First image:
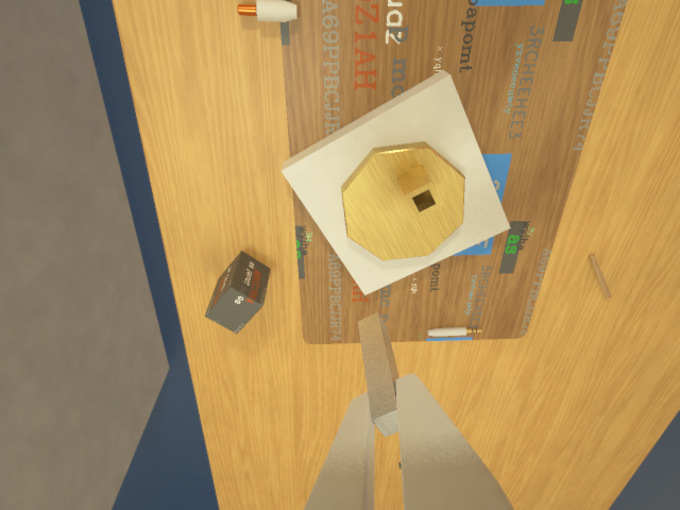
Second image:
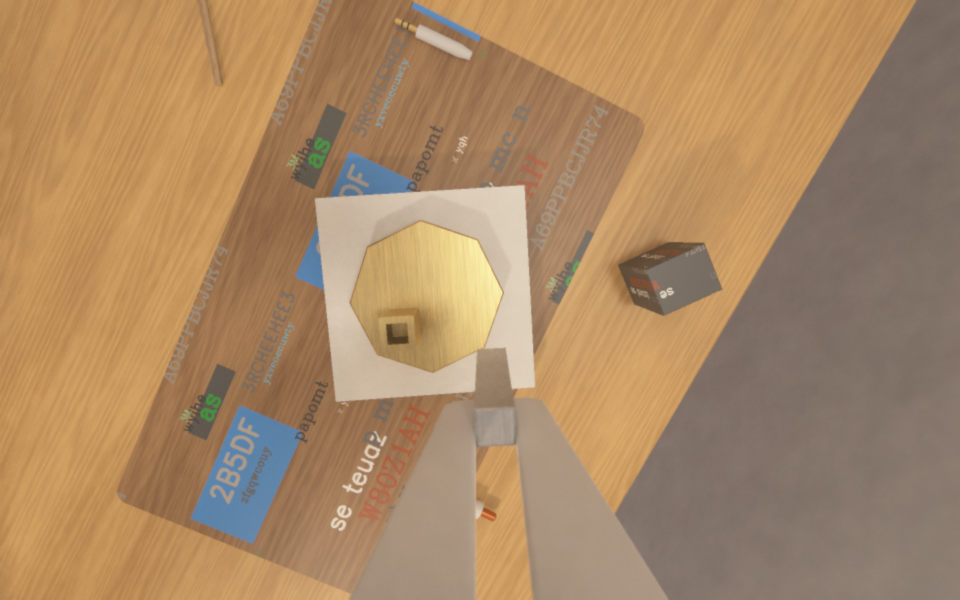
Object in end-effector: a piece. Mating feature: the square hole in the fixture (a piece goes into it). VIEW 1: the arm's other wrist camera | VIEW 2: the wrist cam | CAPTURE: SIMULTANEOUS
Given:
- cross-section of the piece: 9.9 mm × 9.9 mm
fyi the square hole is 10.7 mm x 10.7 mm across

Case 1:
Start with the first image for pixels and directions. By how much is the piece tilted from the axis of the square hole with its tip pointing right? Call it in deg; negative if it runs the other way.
-2.1
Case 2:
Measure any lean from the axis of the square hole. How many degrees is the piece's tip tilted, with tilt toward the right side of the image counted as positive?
-2.1°
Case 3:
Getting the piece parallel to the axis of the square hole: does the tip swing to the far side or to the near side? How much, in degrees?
3.3° to the near side
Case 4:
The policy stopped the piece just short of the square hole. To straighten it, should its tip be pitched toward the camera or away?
Its tip should be pitched toward the camera.
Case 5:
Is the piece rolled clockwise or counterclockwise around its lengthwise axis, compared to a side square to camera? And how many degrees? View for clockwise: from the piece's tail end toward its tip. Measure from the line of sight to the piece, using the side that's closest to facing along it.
18.3° counterclockwise
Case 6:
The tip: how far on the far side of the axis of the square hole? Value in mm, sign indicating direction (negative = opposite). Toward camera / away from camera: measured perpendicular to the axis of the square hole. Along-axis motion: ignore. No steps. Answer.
10.5
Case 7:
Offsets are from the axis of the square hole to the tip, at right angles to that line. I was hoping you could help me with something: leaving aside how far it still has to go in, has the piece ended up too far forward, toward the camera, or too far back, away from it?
back
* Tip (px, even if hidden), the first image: x=372, y=323
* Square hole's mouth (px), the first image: x=423, y=201
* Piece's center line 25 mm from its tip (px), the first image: x=379, y=362
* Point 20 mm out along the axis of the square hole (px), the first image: x=431, y=216
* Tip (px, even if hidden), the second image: x=492, y=361
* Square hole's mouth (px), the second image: x=397, y=333
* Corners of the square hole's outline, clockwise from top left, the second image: x=385, y=324, x=407, y=322, x=408, y=343, x=387, y=345
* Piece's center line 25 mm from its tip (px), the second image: x=493, y=386
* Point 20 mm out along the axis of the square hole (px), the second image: x=391, y=342
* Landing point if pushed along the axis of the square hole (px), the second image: x=483, y=323
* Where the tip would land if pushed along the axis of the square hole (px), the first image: x=359, y=236
